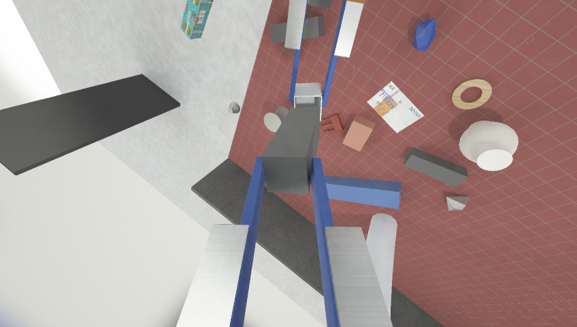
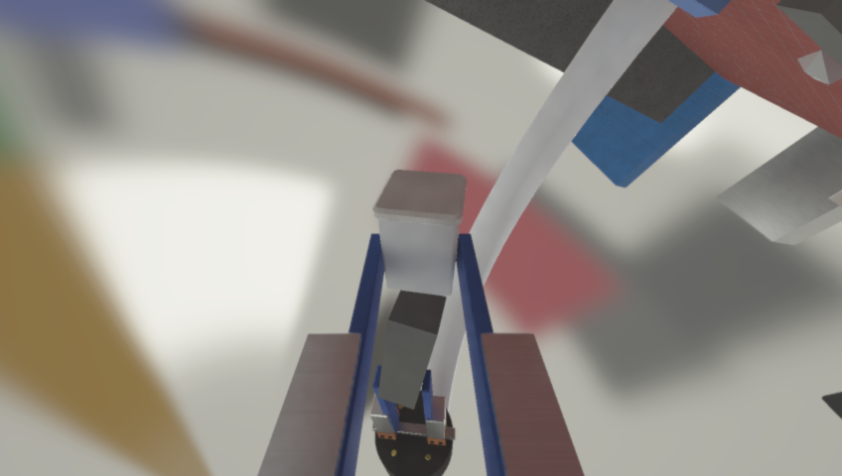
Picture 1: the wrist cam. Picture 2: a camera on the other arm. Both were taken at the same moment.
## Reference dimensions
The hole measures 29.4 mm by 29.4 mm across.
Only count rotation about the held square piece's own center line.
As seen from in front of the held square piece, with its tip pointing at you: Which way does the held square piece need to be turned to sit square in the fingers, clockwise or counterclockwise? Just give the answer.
counterclockwise
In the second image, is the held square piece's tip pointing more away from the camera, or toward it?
toward
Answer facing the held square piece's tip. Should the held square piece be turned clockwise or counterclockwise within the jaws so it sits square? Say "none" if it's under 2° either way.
counterclockwise
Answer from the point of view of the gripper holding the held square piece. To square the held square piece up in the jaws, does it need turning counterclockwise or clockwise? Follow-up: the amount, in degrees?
clockwise, 7°
